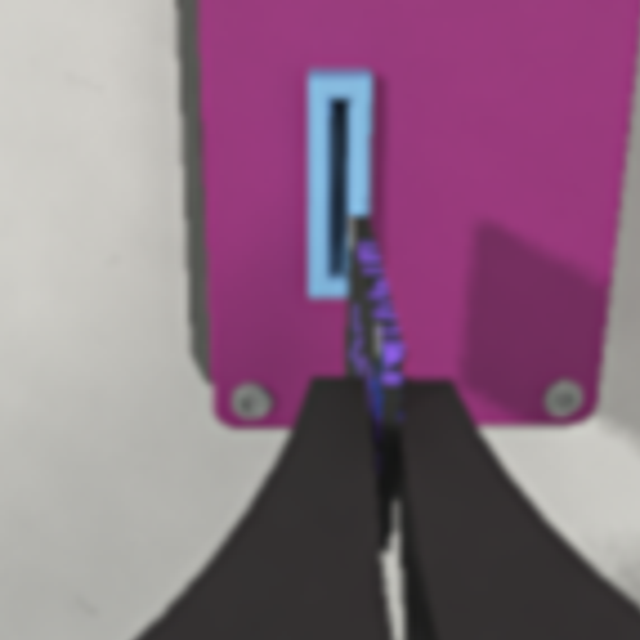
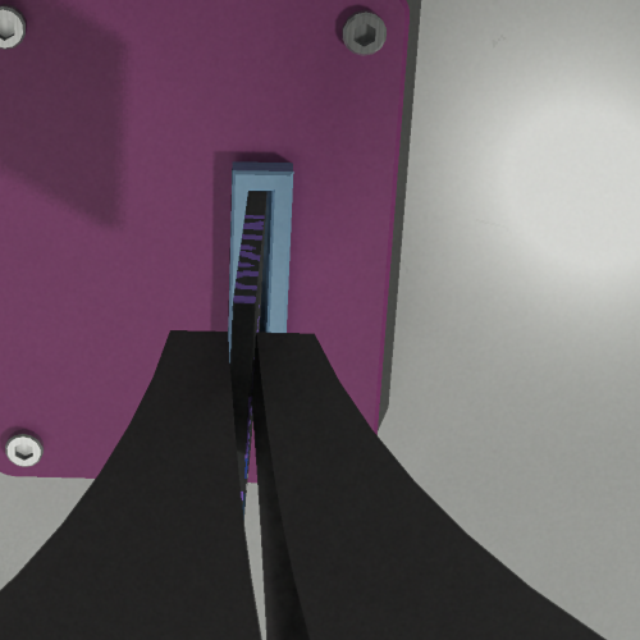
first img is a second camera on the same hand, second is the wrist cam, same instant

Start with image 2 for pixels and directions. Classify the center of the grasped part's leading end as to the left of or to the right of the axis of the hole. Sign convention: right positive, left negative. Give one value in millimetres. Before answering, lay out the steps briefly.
Leading end at (252, 289), hole at (259, 280)
Gap along the axis ≈ 18.9 mm
Pushed straight in, it lands at (251, 228)
Its miss has a component of 6.5 px left
Scale that way ≈ 7.8 px/mm
Offset = 6.5 / 7.8 = 0.8 mm
Answer: -0.8
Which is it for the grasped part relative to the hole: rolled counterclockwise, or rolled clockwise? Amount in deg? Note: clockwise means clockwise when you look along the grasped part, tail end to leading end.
1 degree clockwise
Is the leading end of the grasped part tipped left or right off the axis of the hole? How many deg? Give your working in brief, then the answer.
Leading end at (252, 289)
30 mm back along its center line: (239, 407)
If it were straight, that would be at (254, 415)
The difference has a component of 14.4 px left
At about 10.29 px/mm, that's 14.4 / 10.29 = 1.4 mm
Its tail end leans asin(1.4 / 30) = 3° that way, so its leading end points right
Answer: 3 degrees right
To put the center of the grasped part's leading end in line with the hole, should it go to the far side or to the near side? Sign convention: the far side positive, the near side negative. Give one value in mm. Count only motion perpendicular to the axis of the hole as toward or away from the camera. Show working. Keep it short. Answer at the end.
Image 2: leading end at (252, 289), hole at (259, 280)
Image 1: leading end at (355, 308), hole at (339, 192)
Let g be the gap along the axis, d the offset away from image 2's camera, and s the offset to the right in image 2
s ≈ -0.8 mm
In image 2 it looks 1.0 mm out along the axis: 0.4 g + 0.91 d = 1.0
In image 1 it looks 13.6 mm out along the axis: 0.36 g - 0.93 d - 0.07 s = 13.6
Solving: g = 18.9 mm, d = -7.2 mm
Answer: 7.2
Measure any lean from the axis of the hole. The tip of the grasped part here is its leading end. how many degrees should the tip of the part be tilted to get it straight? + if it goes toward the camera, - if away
+2°
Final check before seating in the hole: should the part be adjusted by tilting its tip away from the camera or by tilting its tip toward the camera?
It should be adjusted by tilting its tip 2° toward the camera.
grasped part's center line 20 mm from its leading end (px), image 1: (374, 394)
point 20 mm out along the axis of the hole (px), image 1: (346, 255)
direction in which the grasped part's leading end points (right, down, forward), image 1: [-0.08, -0.51, 0.86]
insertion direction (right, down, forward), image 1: [-0.03, -0.49, 0.87]
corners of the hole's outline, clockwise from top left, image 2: (252, 191), (272, 191), (265, 364), (247, 364)
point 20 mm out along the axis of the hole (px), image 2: (260, 349)
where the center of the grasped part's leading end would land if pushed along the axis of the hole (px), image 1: (347, 245)
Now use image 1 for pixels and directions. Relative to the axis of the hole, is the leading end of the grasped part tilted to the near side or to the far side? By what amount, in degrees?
2 degrees to the near side
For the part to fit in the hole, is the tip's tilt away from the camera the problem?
No
